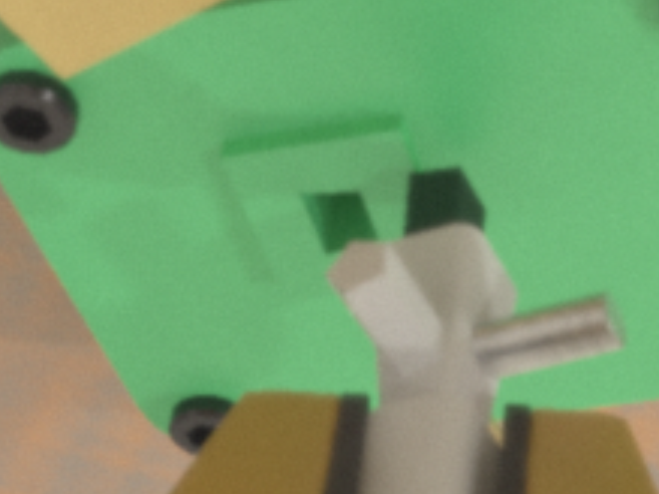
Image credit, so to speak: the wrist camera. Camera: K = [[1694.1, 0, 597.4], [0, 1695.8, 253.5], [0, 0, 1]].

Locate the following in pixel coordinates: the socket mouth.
[341, 220]
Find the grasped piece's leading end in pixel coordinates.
[449, 192]
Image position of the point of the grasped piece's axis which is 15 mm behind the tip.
[438, 352]
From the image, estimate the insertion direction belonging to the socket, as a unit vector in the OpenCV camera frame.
[-0.02, -0.72, 0.69]
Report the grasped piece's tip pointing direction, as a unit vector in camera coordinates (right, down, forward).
[-0.01, -0.73, 0.68]
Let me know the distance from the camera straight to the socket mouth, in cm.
12.9 cm
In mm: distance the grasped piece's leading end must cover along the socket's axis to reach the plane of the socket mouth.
1.7 mm
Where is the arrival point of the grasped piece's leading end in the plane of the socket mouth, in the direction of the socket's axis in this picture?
[450, 175]
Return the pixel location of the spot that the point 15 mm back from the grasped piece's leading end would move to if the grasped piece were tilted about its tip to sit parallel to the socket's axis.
[440, 349]
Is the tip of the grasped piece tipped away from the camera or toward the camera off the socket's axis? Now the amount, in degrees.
1° toward
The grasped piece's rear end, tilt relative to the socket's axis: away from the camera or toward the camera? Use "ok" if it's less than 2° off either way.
ok
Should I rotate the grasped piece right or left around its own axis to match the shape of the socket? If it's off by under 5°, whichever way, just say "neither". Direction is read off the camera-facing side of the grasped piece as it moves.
Right
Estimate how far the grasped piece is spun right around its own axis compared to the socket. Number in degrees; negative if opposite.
-10
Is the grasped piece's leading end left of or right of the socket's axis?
Right
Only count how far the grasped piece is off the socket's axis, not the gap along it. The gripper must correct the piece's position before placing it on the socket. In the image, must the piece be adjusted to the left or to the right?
To the left
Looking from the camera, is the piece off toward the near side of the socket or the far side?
Near side
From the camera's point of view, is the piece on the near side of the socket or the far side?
The near side.
